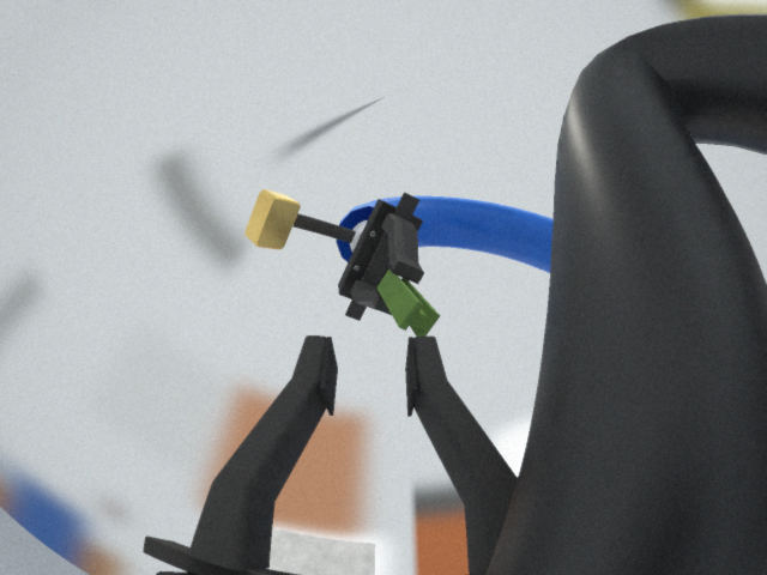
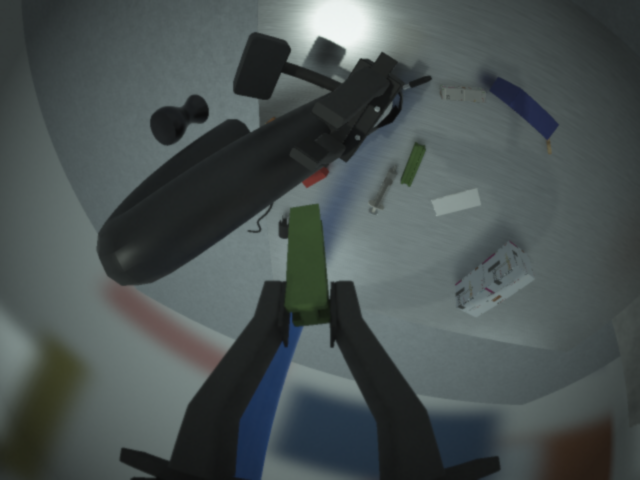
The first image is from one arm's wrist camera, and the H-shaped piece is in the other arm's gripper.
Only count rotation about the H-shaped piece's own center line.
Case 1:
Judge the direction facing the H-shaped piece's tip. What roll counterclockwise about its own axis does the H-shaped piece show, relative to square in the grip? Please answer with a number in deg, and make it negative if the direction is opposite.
-8

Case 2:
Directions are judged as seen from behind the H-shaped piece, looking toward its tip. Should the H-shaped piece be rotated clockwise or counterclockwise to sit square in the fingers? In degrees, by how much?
Clockwise, 8°
